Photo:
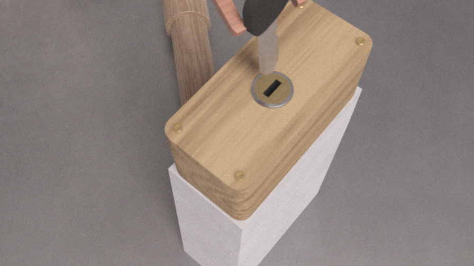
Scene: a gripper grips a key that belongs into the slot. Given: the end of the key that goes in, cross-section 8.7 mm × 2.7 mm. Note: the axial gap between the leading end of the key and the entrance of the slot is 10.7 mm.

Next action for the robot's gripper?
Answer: Tilt the key's tail end 2.8° right and 5.7° to the far side, pivoting on its tip. Move the key 1.7 mm right and 1.9 mm to the near side. Then guide it straight in.
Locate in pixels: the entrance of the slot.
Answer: (272, 88)
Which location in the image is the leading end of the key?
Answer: (269, 69)
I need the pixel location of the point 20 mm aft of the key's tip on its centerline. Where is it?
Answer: (268, 42)
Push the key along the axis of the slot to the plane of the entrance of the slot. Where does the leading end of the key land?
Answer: (268, 84)
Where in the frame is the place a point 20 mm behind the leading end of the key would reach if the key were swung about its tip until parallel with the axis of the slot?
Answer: (272, 37)
